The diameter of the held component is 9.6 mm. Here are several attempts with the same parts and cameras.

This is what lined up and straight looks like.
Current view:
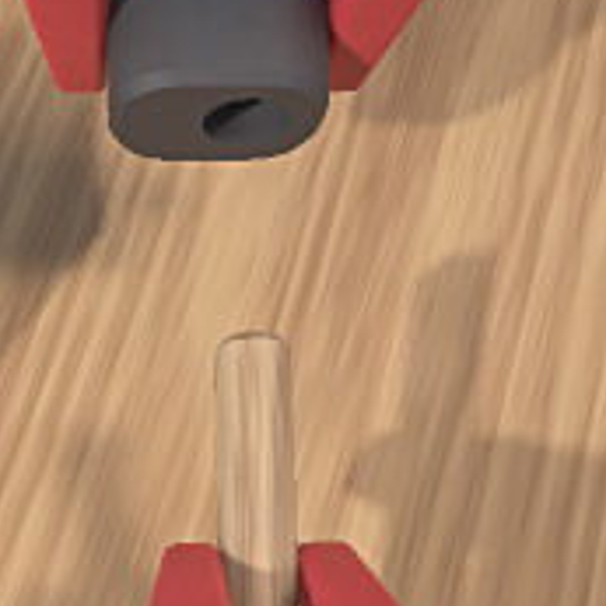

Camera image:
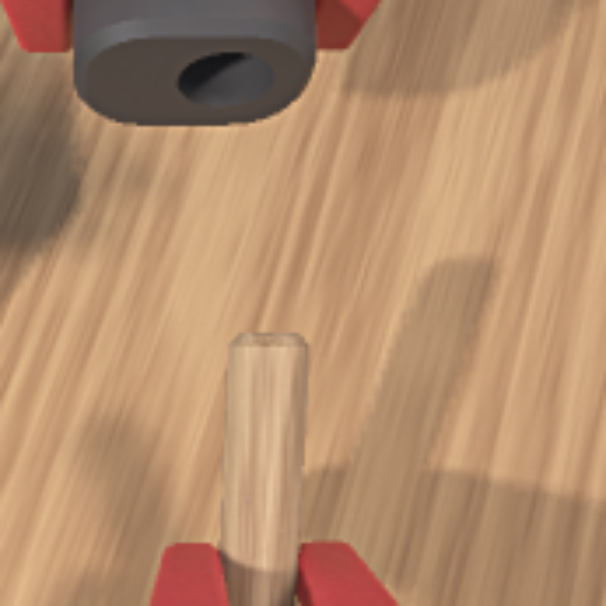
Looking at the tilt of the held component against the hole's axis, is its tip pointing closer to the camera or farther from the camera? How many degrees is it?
21° closer
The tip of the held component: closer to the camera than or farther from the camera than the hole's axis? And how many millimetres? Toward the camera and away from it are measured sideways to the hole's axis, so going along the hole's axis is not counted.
4 mm farther
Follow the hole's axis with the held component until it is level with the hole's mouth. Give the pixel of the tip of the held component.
(263,96)
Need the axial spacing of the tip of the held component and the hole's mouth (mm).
29
